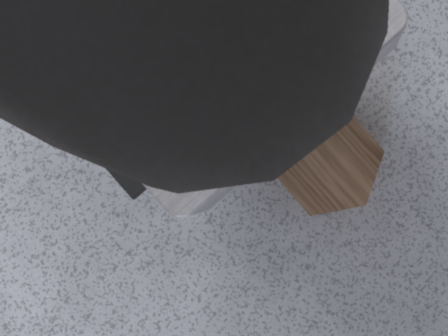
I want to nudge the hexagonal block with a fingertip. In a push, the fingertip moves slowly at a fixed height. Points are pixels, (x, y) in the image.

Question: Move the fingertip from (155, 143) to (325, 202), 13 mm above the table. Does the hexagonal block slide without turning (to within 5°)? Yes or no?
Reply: No
